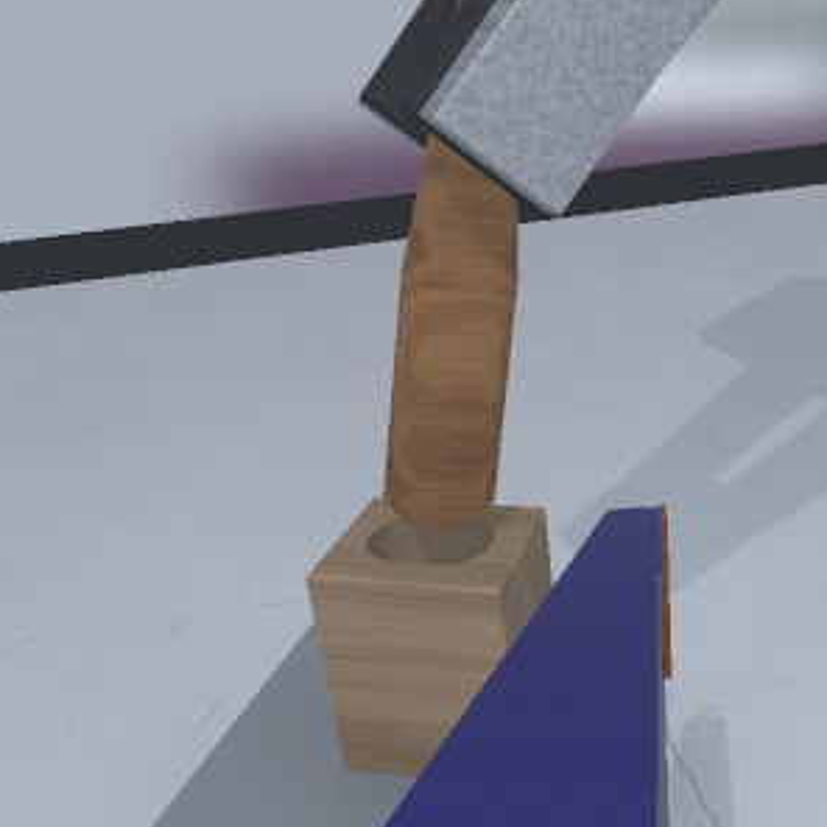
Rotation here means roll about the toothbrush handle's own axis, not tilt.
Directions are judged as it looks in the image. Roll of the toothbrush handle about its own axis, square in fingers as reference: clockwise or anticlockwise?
clockwise
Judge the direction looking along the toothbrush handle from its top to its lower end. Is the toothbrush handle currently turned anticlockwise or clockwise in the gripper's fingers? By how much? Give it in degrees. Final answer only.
clockwise, 14.0 degrees
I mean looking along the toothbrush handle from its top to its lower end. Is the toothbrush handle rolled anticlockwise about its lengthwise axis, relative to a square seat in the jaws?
no
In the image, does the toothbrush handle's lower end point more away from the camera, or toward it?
away
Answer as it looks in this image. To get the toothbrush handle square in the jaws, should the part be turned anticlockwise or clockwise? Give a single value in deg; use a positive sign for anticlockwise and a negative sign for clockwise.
14.0
